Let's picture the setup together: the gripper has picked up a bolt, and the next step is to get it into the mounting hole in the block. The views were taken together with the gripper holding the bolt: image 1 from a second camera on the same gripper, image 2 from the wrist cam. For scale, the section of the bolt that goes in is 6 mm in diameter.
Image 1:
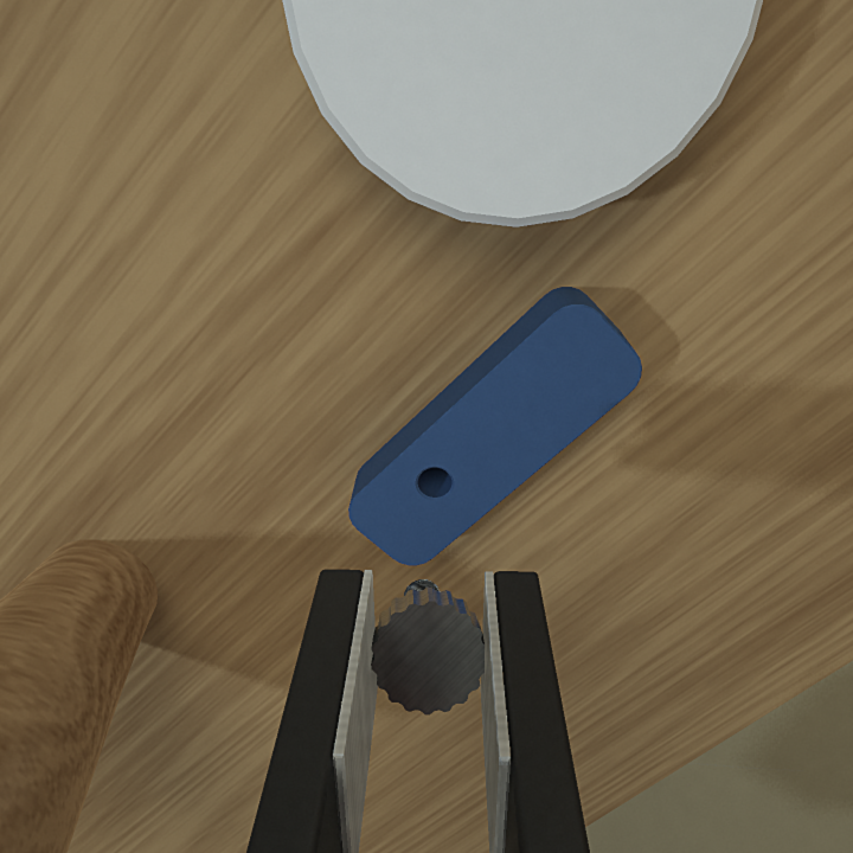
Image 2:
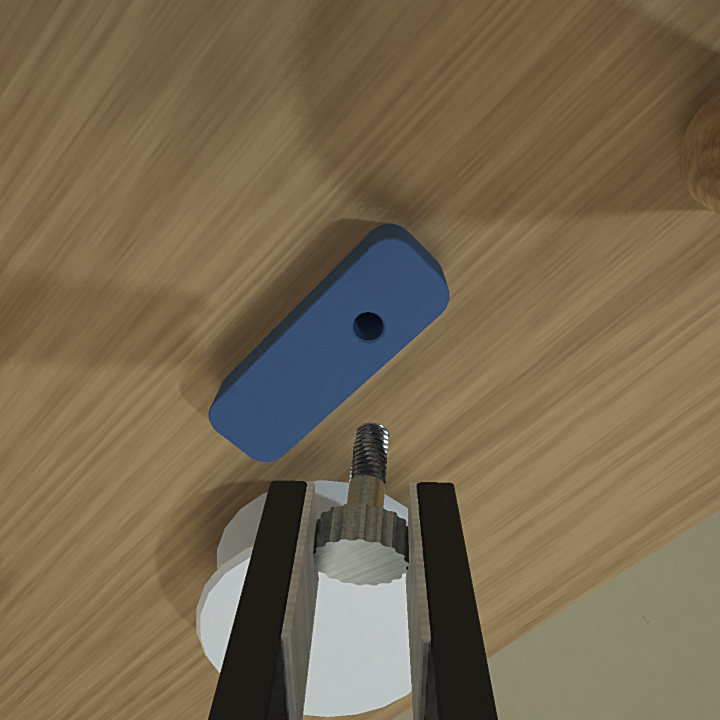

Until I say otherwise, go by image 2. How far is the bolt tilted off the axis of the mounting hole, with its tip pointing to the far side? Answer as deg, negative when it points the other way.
-20
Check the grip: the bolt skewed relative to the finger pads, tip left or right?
right
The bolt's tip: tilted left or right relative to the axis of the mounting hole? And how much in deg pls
right, 3°
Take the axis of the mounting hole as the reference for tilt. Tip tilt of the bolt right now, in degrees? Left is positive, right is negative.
-3°
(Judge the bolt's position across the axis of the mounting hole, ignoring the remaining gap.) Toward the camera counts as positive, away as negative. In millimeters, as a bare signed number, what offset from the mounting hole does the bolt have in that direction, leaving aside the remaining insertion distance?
-3
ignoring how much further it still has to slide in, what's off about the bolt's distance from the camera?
it's too far
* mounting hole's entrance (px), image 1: (434, 483)
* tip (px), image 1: (422, 596)
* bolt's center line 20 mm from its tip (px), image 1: (427, 644)
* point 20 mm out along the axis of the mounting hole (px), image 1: (433, 536)
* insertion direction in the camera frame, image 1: [0.02, -0.42, 0.91]
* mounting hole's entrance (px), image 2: (368, 327)
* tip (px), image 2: (372, 432)
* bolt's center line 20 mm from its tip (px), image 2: (362, 536)
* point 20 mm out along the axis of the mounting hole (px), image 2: (366, 364)
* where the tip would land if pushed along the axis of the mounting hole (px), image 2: (373, 338)
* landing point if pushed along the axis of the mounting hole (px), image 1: (428, 471)
